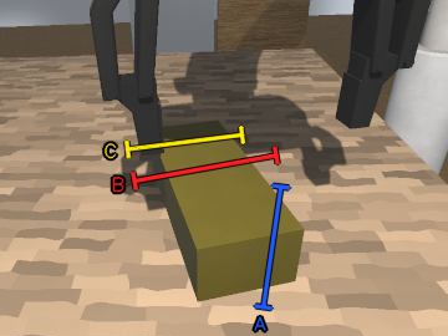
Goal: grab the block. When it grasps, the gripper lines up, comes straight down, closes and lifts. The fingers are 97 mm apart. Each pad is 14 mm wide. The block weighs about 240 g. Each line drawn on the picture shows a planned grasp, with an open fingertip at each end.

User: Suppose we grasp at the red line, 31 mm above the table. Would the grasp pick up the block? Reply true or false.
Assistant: true
